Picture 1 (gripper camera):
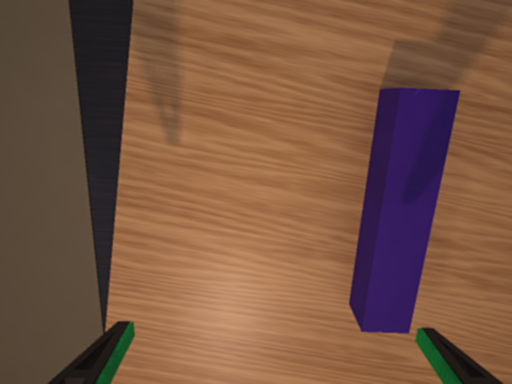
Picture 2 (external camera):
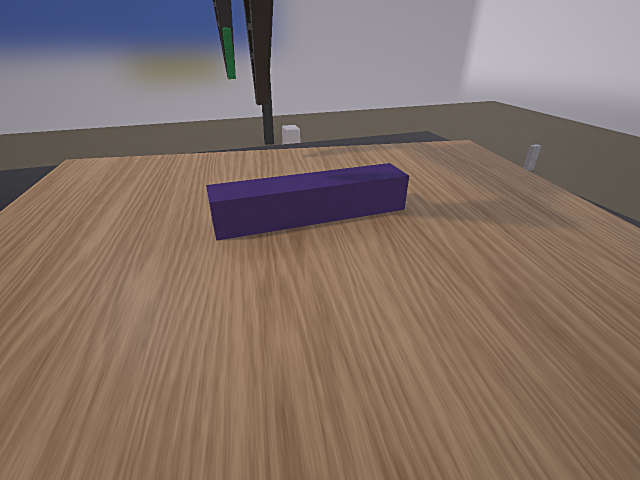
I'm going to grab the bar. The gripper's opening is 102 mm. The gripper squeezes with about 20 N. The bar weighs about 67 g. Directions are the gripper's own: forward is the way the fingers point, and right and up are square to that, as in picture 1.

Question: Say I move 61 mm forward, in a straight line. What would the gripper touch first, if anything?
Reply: The bar

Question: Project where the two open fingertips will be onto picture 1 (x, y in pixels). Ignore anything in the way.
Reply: [175, 250] and [361, 254]

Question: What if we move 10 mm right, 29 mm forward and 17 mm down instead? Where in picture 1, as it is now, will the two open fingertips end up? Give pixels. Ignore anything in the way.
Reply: [181, 316] and [401, 321]
